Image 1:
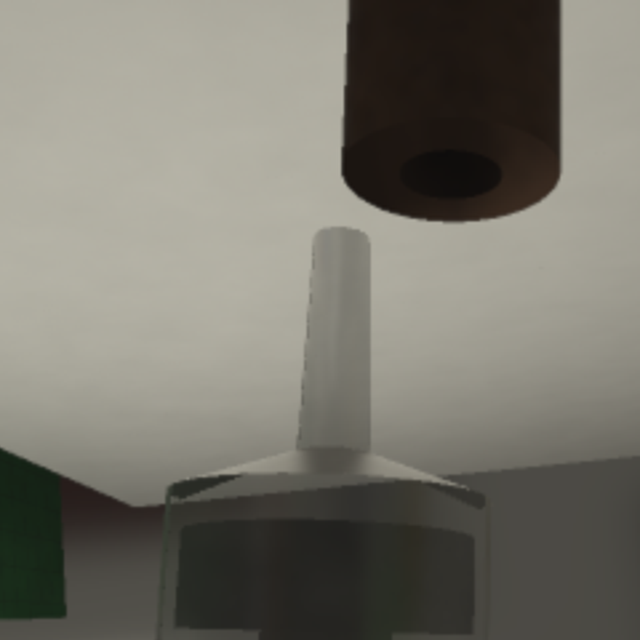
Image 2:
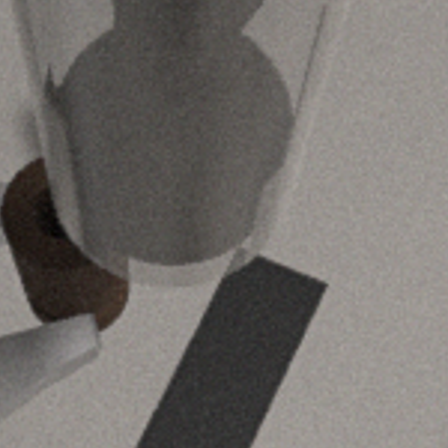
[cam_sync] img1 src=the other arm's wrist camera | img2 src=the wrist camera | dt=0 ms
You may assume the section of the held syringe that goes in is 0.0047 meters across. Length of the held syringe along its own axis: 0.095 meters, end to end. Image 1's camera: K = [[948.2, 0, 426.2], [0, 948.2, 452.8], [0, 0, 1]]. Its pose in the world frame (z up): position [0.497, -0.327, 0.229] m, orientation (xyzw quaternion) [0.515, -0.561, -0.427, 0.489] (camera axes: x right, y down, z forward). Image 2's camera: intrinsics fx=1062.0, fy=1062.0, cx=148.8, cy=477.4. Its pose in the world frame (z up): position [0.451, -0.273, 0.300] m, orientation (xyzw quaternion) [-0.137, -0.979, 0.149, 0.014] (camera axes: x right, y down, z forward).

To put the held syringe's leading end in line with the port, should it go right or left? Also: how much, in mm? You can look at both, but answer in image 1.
6.7 mm right
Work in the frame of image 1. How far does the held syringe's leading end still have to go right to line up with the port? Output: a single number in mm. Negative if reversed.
6.7
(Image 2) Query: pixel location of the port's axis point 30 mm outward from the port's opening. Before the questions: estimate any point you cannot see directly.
[30, 44]
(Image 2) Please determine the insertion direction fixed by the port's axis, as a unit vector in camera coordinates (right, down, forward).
[0.00, 0.17, 0.99]
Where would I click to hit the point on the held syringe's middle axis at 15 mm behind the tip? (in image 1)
[333, 455]
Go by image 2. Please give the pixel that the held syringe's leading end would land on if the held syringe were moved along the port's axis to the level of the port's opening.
[167, 251]
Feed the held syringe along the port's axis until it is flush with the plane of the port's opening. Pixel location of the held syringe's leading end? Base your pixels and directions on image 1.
[342, 236]
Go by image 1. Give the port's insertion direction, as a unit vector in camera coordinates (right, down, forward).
[0.02, -0.98, 0.18]
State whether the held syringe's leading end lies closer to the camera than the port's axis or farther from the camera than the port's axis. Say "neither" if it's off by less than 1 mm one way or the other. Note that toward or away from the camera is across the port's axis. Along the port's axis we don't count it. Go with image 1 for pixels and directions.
farther
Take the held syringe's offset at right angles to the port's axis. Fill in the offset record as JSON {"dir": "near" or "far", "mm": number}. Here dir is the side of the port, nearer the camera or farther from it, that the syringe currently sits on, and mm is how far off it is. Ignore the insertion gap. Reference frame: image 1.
{"dir": "far", "mm": 9.4}
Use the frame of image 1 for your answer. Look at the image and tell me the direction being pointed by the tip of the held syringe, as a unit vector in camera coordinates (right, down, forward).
[0.02, -0.98, 0.18]
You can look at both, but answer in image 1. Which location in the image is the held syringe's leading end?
[341, 238]
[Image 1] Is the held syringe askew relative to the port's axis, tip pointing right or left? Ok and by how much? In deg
0°
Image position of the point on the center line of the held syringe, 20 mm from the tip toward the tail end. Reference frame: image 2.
[171, 160]
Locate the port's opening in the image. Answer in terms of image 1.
[450, 175]
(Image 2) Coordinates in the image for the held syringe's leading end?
[167, 251]
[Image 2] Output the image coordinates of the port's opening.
[63, 211]
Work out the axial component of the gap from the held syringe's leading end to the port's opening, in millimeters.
0.2
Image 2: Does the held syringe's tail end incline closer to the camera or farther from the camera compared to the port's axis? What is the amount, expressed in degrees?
0°
